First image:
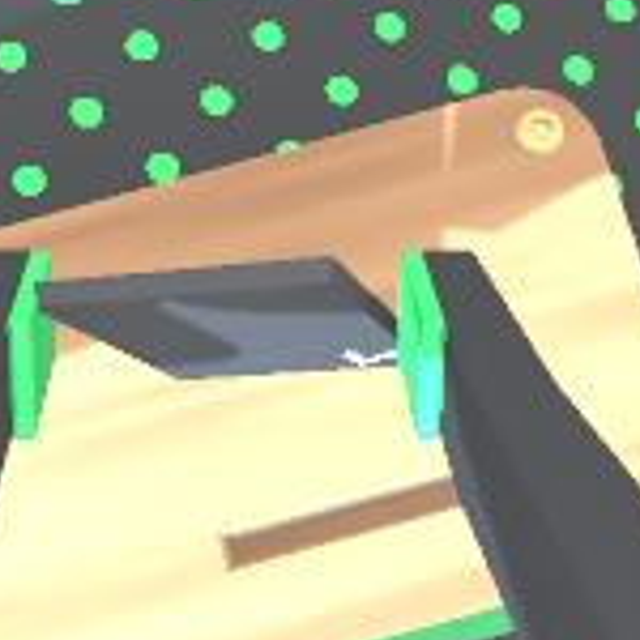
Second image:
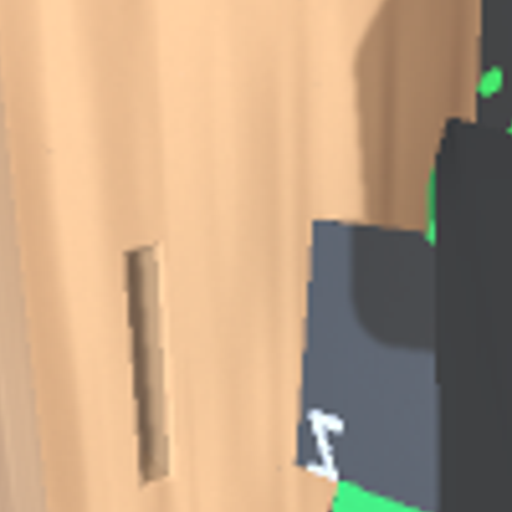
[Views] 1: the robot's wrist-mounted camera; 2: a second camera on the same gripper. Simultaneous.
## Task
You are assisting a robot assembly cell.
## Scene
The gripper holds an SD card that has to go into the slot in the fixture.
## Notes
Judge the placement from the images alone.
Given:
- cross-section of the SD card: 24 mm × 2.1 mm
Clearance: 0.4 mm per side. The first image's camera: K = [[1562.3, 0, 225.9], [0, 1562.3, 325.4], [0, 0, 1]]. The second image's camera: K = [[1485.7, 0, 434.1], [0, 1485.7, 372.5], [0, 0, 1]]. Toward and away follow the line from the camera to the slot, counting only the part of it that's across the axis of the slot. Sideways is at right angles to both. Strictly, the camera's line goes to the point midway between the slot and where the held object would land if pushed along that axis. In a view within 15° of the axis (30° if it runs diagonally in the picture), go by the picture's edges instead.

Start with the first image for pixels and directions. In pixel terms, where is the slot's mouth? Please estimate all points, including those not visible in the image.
(353, 515)
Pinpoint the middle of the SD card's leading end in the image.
(298, 362)
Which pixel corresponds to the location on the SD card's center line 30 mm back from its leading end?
(186, 288)
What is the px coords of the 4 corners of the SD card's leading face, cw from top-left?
(179, 359), (424, 342), (424, 364), (179, 380)
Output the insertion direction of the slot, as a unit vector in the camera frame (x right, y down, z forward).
[0.06, 0.22, 0.97]
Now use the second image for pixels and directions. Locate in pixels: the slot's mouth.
(151, 371)
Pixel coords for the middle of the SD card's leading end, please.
(311, 343)
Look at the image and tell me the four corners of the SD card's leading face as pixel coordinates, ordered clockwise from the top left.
(311, 218), (329, 219), (311, 464), (293, 465)
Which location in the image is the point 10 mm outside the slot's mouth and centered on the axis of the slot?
(200, 417)
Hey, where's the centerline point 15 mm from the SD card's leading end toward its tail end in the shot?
(405, 366)
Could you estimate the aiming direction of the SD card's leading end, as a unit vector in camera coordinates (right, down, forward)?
[-0.62, -0.15, 0.77]
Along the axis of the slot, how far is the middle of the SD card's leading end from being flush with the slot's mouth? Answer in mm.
4.7 mm
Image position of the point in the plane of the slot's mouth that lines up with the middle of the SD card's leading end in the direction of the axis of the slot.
(287, 324)
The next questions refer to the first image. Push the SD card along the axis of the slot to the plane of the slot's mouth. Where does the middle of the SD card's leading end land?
(299, 371)
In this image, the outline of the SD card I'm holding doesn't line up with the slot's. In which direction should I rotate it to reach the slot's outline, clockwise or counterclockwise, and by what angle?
Counterclockwise, 15°.
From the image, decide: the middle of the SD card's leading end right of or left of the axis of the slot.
Left
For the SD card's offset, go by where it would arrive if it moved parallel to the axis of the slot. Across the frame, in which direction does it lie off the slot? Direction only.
left
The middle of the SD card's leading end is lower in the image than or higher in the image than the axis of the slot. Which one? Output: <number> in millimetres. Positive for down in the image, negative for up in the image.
-13.9
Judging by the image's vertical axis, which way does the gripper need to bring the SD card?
Down
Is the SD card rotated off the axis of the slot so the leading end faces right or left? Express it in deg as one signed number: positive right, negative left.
16
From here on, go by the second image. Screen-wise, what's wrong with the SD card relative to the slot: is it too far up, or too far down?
It's too far up on the screen.
